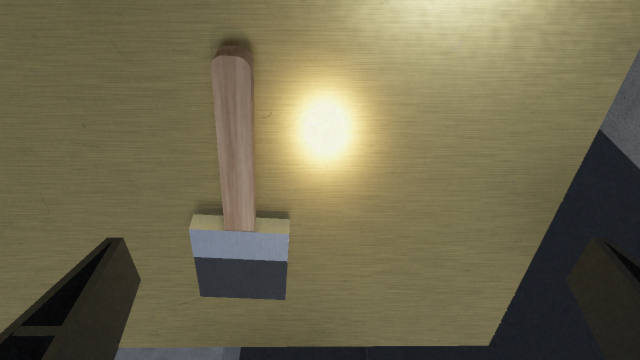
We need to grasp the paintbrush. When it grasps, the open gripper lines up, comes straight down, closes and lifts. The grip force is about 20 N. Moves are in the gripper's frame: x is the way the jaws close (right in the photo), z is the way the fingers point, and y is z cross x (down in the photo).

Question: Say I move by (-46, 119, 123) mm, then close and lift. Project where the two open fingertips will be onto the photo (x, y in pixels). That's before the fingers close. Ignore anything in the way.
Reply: (176, 231) and (336, 231)

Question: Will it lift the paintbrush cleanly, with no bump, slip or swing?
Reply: Yes.

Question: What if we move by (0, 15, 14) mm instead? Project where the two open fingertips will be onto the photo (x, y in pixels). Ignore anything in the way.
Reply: (164, 254) and (532, 254)

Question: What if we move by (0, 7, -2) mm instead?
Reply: (138, 286) and (569, 285)

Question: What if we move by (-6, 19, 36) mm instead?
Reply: (168, 210) and (481, 210)
